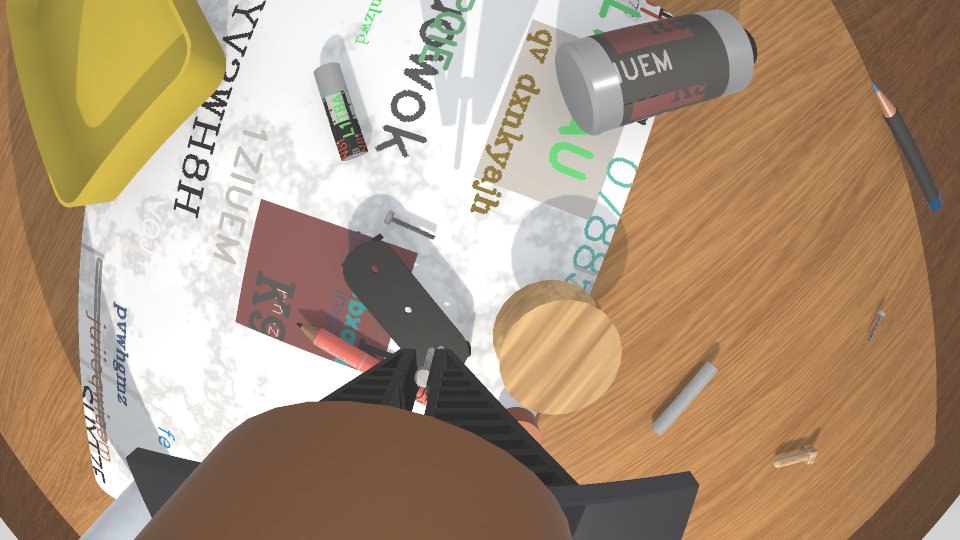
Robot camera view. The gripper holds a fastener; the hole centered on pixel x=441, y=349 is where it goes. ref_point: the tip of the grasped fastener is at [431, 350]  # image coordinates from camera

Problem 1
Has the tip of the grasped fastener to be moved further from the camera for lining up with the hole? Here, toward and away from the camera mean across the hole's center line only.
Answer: yes
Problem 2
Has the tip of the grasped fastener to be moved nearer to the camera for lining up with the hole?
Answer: no
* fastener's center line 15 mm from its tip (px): [427, 365]
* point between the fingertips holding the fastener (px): [426, 369]
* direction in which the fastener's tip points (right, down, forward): [-0.01, -0.19, 0.98]
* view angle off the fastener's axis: 22.7°
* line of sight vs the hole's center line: 22.6°
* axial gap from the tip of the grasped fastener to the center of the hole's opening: 39 mm
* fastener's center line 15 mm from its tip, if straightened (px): [428, 365]
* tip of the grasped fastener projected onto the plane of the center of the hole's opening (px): [437, 320]
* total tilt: 1.4°
